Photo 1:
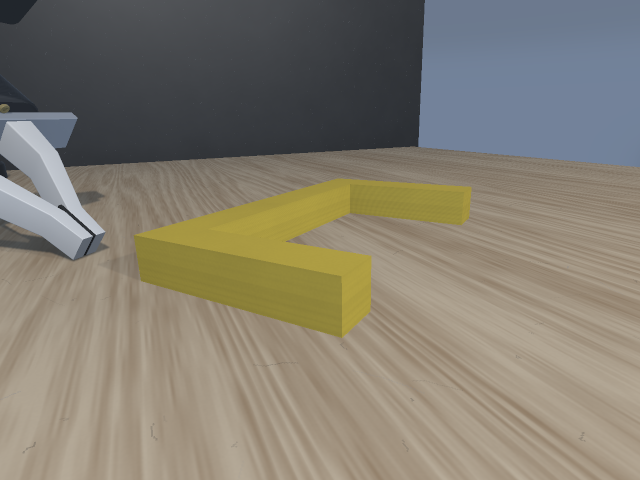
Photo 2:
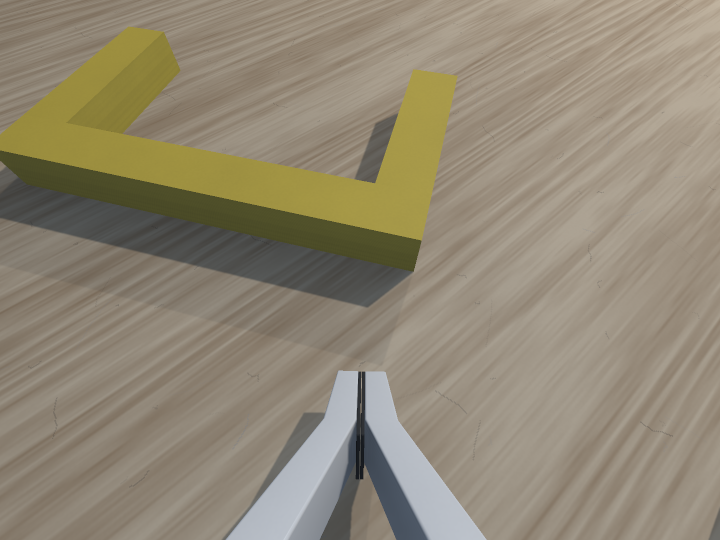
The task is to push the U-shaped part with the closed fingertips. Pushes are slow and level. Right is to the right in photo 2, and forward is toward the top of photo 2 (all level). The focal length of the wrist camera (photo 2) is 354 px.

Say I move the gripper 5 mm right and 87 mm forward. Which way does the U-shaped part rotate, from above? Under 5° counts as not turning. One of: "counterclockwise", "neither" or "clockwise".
counterclockwise
